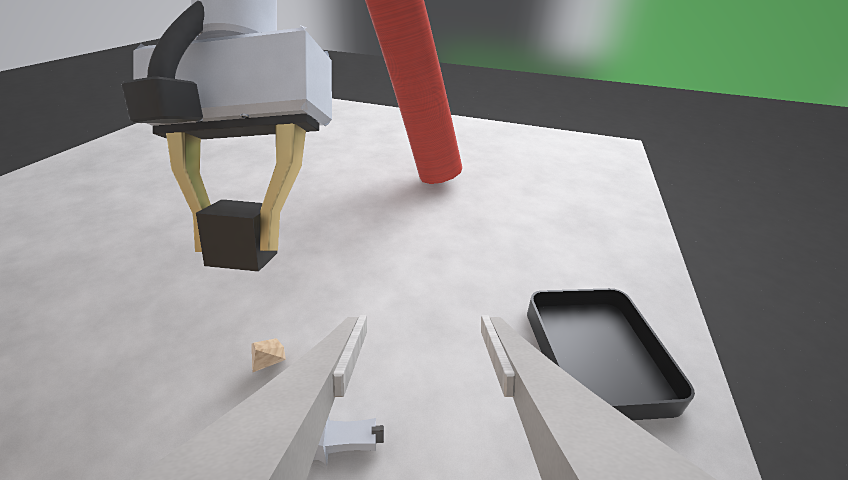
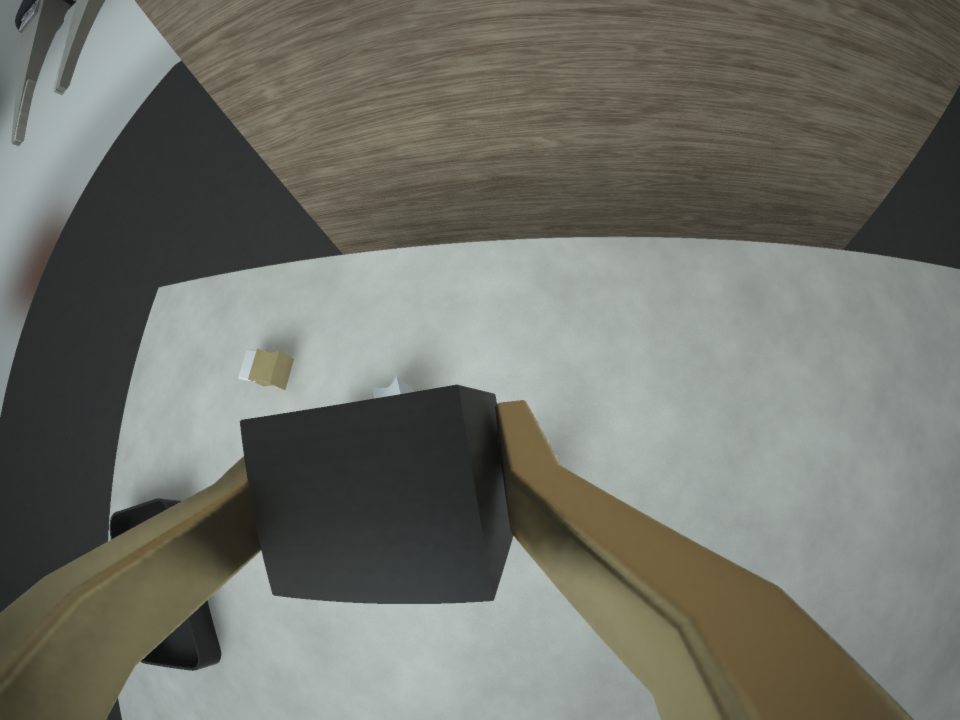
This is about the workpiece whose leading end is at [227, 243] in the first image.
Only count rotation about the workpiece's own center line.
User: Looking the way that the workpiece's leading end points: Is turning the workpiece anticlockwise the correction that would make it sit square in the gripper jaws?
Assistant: no
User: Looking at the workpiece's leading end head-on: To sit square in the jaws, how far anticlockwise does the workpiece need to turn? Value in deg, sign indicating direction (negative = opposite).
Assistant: 8.5
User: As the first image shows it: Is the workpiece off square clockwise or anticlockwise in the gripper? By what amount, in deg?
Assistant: 8.5° clockwise
